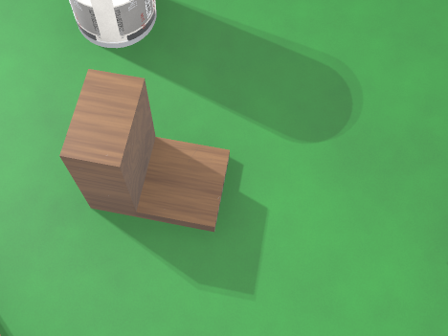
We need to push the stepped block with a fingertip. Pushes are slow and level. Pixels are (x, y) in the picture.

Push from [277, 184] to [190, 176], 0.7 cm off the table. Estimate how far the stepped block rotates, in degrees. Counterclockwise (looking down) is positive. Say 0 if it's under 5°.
0
